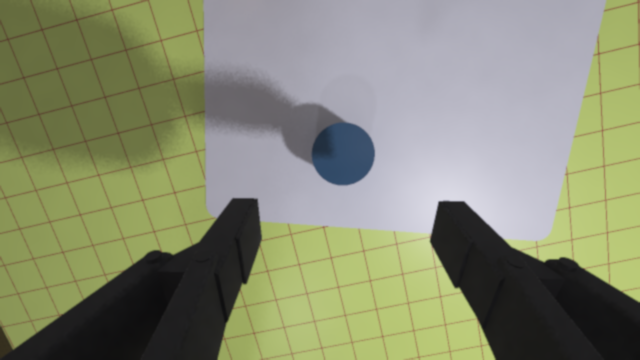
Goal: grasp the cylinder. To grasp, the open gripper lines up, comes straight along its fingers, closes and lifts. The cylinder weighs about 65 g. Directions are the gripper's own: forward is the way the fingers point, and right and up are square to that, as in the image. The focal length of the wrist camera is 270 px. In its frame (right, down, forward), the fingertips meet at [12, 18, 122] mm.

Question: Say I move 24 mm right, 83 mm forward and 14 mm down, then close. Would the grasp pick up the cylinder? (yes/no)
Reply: no

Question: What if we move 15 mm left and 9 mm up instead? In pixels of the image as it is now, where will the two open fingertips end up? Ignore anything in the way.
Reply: [223, 201] and [402, 203]

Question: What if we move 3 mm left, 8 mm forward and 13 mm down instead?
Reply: [260, 232] and [417, 234]

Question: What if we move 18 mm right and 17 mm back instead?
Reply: [294, 244] and [494, 247]

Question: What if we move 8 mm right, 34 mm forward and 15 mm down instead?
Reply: [289, 209] and [422, 211]
